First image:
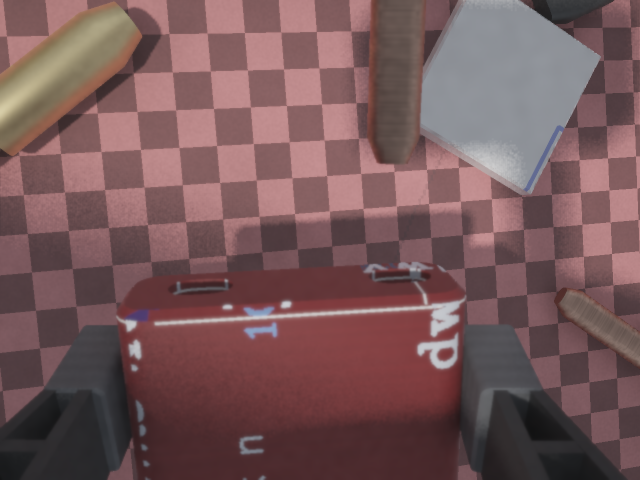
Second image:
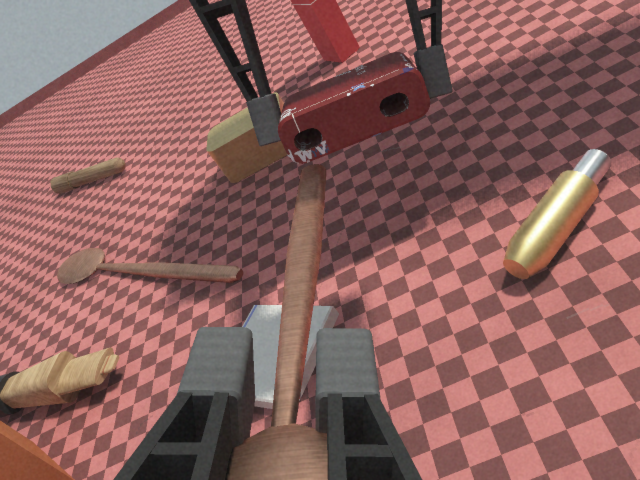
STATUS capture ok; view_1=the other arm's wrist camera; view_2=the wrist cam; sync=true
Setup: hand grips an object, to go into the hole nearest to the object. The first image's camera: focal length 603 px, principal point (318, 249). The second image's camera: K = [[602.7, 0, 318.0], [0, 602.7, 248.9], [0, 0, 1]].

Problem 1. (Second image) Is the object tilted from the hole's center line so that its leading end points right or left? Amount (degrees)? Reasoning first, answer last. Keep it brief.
Leading end at (314, 168)
50 mm back along its center line: (306, 236)
If it were straight, that would be at (311, 233)
The difference has a component of 5.7 px left
At about 4.02 px/mm, that's 5.7 / 4.02 = 1.4 mm
Its rear end leans asin(1.4 / 50) = 2° that way, so its leading end points right
So: right, 2°

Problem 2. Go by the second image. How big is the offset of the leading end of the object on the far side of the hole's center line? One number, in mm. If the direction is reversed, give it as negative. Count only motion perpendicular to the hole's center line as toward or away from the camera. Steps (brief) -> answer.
The second image: leading end at (314, 168), hole at (308, 139)
The first image: leading end at (392, 163), hole at (399, 275)
Let g be the gap along the axis, d the offset away from the second image's camera, and s the offset to the right in the second image
s ≈ 2.5 mm
In the second image it looks 9.1 mm out along the axis: 0.27 g + 0.96 d - 0.02 s = 9.1
In the first image it looks 18.0 mm out along the axis: 0.95 g + 0.31 d + 0.07 s = 18.0
Solving: g = 17.2 mm, d = 4.7 mm
So: 4.7

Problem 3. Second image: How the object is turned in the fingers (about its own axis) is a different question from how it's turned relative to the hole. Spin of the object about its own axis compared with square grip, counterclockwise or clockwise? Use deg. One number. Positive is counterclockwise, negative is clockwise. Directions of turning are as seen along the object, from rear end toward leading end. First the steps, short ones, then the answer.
Across its leading end, its midline runs from (306, 170) to (321, 167)
Square in the fingers, that would run from (306, 168) to (321, 169)
So it's rolled about 13° counterclockwise
So: 13

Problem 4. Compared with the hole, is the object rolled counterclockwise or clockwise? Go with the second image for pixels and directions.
clockwise

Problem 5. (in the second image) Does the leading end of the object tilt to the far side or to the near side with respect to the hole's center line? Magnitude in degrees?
near side, 1°
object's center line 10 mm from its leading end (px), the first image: (394, 98)
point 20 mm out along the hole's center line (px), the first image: (401, 149)
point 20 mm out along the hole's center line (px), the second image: (306, 157)
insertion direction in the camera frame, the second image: [0.00, -0.44, 0.90]
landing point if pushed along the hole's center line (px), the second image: (314, 153)
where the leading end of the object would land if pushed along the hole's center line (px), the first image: (391, 265)

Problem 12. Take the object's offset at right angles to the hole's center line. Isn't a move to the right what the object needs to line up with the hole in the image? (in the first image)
Yes

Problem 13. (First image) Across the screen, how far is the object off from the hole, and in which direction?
1.4 mm to the left
